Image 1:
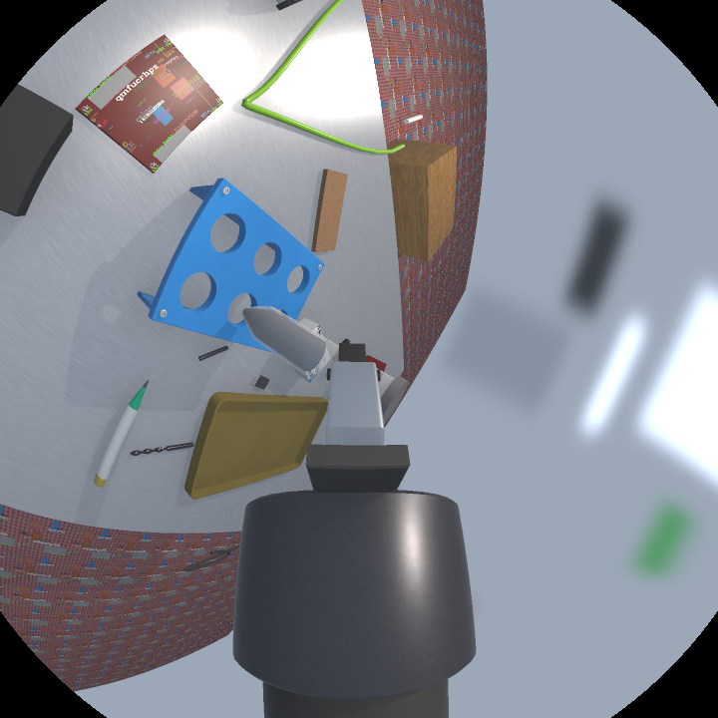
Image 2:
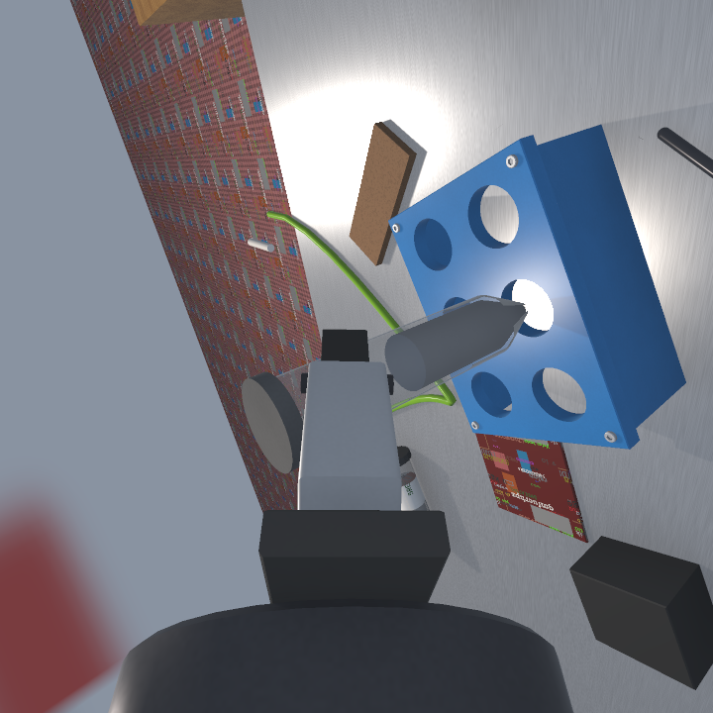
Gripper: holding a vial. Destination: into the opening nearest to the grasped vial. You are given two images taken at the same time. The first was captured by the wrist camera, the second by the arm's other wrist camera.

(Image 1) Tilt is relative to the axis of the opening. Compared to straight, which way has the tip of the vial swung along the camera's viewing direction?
Toward the camera
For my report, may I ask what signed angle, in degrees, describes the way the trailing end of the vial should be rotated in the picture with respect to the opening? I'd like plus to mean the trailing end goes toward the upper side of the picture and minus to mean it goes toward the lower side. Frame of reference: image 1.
+3°
